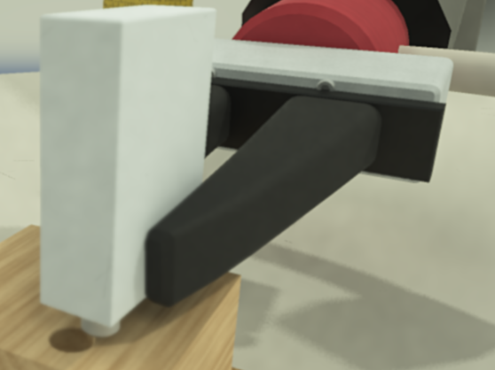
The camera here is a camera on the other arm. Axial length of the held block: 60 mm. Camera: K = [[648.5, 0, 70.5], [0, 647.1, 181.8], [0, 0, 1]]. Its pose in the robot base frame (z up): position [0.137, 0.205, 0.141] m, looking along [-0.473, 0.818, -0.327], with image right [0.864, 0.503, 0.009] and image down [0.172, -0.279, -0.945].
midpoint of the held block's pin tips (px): (123, 308)
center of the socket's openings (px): (94, 317)
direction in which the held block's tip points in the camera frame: [-0.01, 0.95, 0.32]
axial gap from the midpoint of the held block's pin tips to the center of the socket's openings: 0.7 mm
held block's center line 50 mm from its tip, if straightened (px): (133, 66)
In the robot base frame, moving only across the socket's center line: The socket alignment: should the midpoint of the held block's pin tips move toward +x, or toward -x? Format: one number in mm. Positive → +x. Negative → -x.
-4.0
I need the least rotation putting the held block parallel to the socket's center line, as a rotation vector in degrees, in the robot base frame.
[1, 0, 0]
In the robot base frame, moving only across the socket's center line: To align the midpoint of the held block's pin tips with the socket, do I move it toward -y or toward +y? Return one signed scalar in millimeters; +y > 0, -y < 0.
-5.2
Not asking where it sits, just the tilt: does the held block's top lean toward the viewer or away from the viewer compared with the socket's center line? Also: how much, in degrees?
away, 0.5 degrees
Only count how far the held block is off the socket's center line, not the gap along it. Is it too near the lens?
No
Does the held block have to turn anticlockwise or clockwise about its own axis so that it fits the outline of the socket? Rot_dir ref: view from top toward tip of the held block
anticlockwise
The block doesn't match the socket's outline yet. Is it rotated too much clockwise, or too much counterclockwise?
It's rotated too much clockwise.
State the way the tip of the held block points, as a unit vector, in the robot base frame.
[0.00, -0.01, -1.00]
